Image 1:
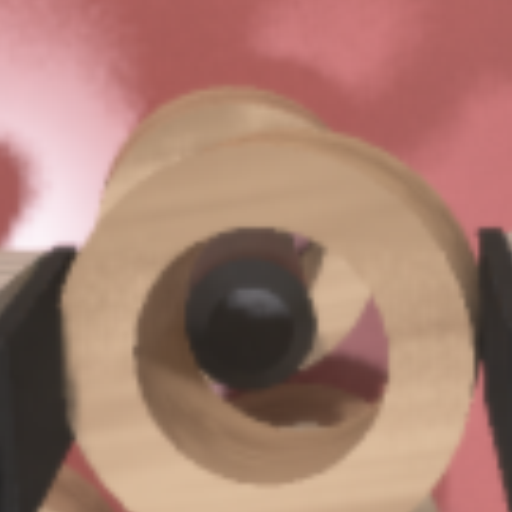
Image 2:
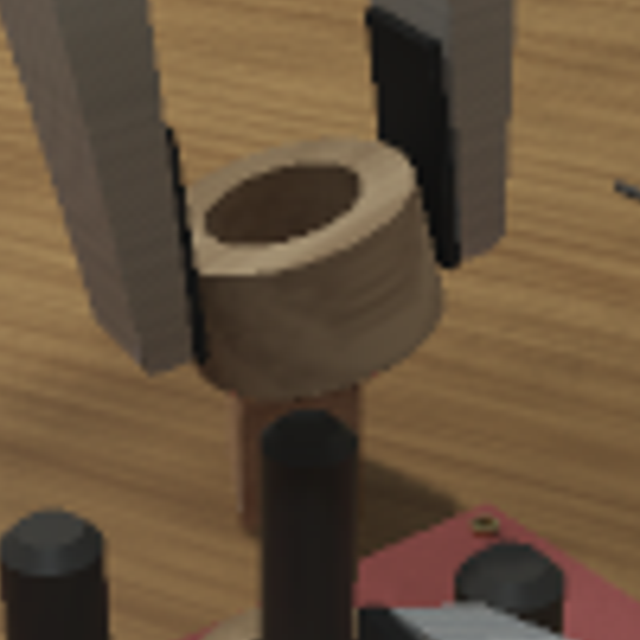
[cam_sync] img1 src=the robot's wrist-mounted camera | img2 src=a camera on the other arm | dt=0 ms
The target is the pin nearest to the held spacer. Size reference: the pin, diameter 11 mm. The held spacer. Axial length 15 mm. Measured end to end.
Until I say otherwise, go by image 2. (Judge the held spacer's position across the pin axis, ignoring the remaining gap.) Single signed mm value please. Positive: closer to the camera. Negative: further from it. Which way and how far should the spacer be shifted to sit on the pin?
5
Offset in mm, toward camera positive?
-5 mm
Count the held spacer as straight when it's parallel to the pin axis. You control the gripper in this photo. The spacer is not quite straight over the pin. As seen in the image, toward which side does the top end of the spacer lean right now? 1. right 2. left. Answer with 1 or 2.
2
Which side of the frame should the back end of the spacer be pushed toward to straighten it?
Right
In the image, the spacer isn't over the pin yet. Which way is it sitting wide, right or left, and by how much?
Right, 1 mm
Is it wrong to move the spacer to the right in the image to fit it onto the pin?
Yes
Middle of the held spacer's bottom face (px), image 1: (296, 315)
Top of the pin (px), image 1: (250, 331)
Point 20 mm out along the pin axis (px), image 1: (261, 404)
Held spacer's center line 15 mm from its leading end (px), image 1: (260, 356)
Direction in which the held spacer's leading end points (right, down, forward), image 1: [0.21, -0.04, 0.98]
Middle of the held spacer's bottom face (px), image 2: (318, 326)
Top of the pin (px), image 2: (308, 424)
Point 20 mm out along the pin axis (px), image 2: (305, 256)
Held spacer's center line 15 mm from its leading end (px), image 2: (283, 205)
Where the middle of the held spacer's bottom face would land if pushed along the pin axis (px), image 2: (319, 403)
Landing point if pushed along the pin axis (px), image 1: (288, 286)
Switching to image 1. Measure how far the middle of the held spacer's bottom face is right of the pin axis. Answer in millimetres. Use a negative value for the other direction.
+3
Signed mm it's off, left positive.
-3 mm
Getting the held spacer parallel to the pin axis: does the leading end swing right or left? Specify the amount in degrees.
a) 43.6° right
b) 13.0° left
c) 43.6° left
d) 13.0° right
b
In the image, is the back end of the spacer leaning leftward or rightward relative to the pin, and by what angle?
Leftward, 13.0°
